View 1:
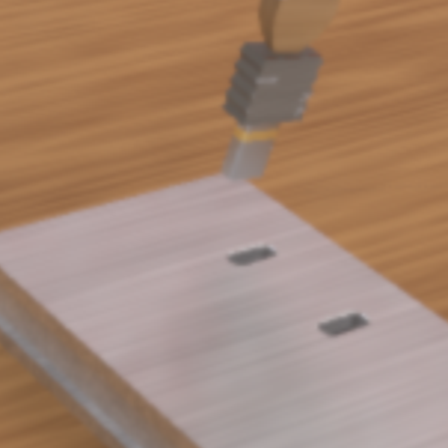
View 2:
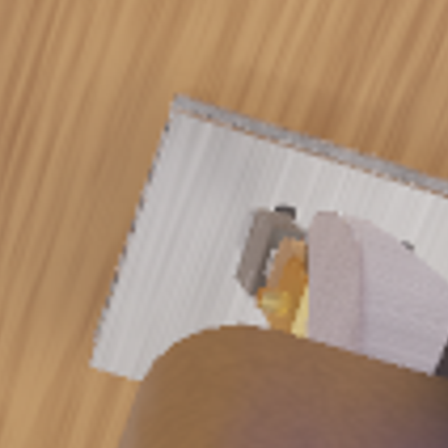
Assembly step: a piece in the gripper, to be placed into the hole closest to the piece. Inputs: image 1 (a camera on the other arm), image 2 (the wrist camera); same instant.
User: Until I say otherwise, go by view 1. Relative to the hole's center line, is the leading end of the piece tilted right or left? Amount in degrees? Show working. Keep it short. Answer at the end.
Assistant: Leading end at (241, 174)
30 mm back along its center line: (296, 13)
If it were straight, that would be at (262, 6)
The difference has a component of 34.4 px right
At about 6.17 px/mm, that's 34.4 / 6.17 = 5.6 mm
Its tail end leans asin(5.6 / 30) = 11° that way, so its leading end points left
Answer: Left, 11°
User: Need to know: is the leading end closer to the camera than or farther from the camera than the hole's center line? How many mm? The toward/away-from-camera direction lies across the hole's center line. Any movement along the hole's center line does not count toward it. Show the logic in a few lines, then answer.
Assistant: View 1: leading end at (241, 174), hole at (252, 254)
View 2: leading end at (249, 229), hole at (280, 227)
Let g be the gap along the axis, d the offset away from view 1's camera, and s the offset to the right in view 1
s ≈ -3.6 mm
In view 1 it looks 13.4 mm out along the axis: 0.87 g + 0.49 d = 13.4
In view 2 it looks -0.7 mm out along the axis: 0.37 g - 0.88 d - 0.3 s = -0.7
Solving: g = 11.5 mm, d = 6.9 mm
Answer: Farther, 6.9 mm
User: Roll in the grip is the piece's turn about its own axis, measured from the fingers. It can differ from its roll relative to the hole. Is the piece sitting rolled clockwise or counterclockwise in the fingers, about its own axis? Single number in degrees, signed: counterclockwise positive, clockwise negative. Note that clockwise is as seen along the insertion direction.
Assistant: -1
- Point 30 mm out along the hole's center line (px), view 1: (273, 93)
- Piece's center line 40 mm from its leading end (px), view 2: (301, 297)
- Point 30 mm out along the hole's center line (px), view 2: (292, 290)
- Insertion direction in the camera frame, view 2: [-0.06, -0.25, 0.97]
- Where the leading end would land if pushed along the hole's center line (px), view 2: (246, 208)
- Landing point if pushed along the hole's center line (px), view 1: (234, 233)
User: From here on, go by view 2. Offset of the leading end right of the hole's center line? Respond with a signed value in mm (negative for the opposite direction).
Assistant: -5.8
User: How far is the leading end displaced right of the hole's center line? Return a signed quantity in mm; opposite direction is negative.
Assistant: -5.8
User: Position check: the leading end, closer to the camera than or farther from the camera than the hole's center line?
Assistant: Closer
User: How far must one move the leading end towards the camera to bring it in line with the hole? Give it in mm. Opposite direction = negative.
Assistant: -5.2
